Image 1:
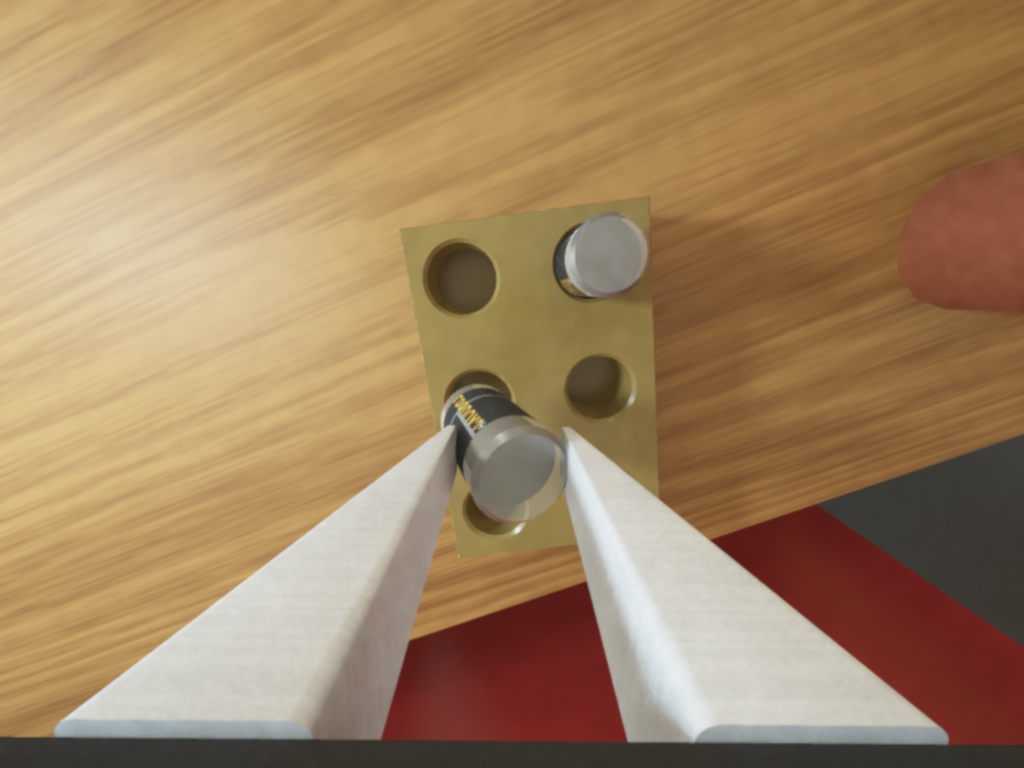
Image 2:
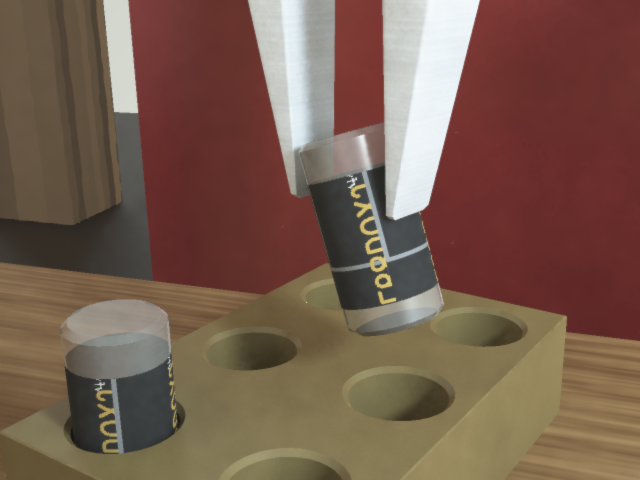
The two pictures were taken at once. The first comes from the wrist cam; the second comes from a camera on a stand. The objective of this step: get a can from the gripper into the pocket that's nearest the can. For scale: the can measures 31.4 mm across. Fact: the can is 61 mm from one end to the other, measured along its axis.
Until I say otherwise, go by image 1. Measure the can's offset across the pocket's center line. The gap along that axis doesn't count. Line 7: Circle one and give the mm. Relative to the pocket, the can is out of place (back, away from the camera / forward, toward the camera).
Forward, toward the camera, 1.0 mm
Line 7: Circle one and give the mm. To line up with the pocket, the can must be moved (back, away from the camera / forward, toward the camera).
Back, away from the camera, 1.0 mm
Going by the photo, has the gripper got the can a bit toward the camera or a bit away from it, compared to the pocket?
A bit toward the camera, 1.0 mm.
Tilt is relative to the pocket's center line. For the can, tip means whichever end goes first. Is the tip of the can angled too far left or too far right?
Too far left
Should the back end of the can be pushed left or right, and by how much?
Left, 18°
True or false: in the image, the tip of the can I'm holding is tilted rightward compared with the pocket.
False
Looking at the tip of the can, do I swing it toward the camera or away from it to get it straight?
Toward
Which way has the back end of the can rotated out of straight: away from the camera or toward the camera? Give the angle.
Toward the camera, 6°
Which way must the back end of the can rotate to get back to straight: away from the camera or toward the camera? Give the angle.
Away from the camera, 6°
